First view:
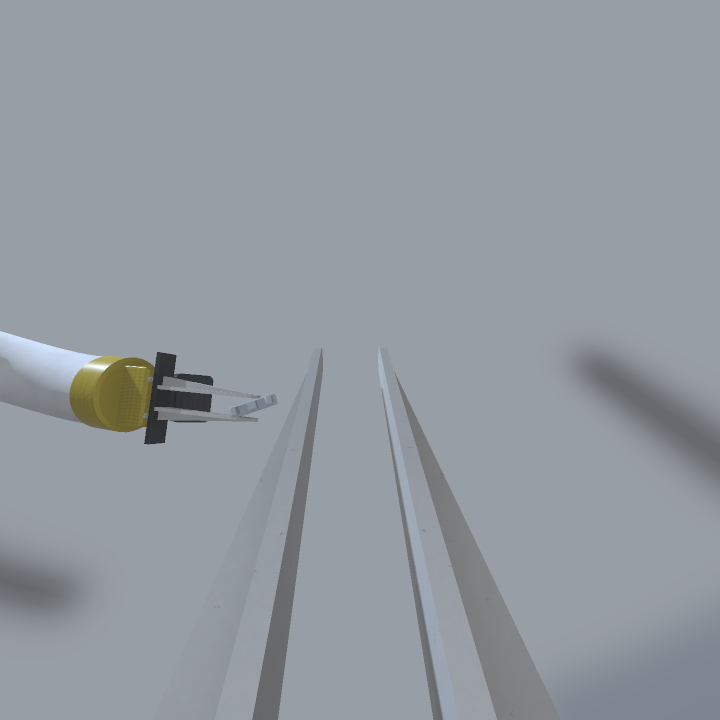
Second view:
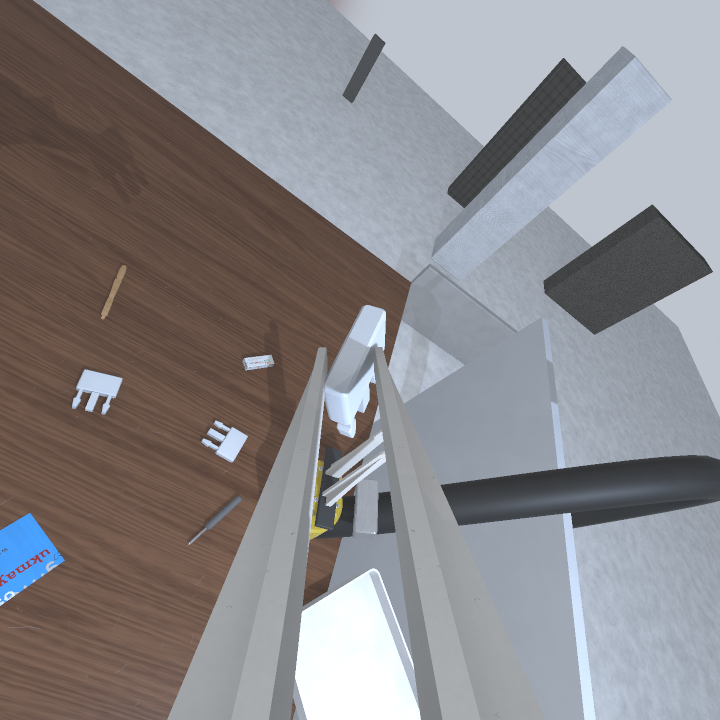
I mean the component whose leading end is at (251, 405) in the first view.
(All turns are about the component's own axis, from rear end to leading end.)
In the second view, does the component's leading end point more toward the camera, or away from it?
Away

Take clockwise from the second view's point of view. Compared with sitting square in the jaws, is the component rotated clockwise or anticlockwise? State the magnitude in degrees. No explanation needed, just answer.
Clockwise, 23°

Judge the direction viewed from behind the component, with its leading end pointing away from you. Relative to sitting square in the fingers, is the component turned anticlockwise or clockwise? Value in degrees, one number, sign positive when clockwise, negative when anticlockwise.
23

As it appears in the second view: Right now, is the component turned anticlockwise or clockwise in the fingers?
Clockwise

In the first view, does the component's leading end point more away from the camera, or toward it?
Toward
